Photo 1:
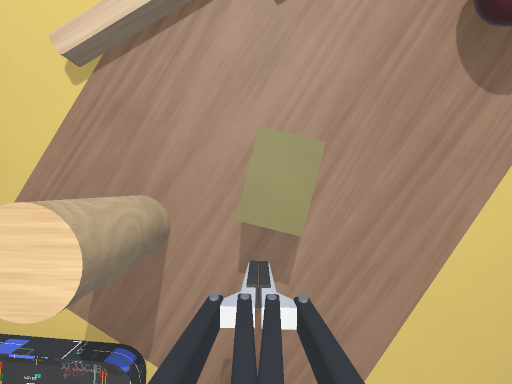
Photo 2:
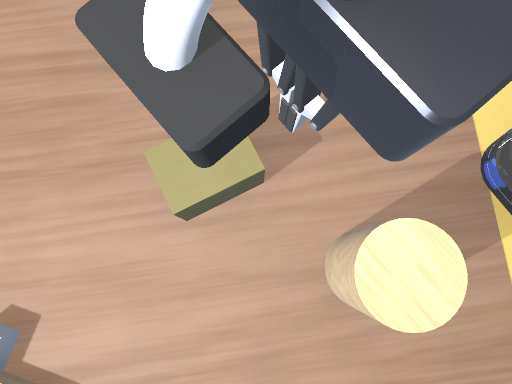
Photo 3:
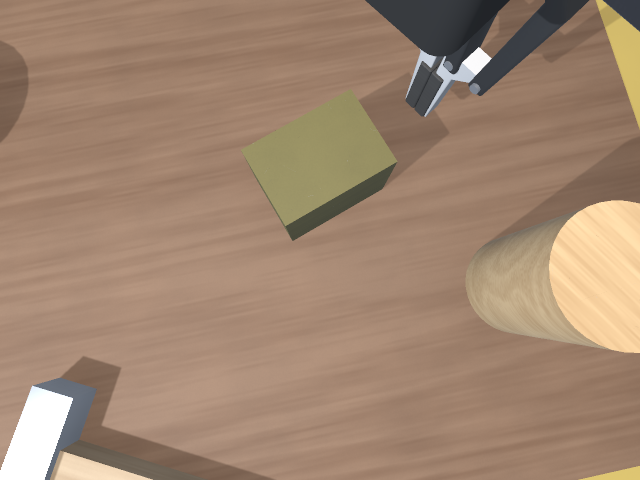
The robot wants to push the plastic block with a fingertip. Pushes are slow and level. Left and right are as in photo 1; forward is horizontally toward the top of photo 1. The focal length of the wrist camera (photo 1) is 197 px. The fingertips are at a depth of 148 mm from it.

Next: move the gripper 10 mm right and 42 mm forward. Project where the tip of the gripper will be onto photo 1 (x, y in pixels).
(272, 213)

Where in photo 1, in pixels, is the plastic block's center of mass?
(277, 182)

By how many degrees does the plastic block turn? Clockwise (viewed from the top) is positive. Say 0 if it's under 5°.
0

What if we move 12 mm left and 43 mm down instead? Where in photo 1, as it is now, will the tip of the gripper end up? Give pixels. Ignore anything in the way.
(246, 251)

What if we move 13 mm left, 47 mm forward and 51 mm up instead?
(232, 216)

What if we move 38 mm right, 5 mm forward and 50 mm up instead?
(335, 301)

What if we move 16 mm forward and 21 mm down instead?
(258, 240)

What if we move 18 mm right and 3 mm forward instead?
(283, 265)

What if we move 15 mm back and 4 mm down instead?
(258, 287)
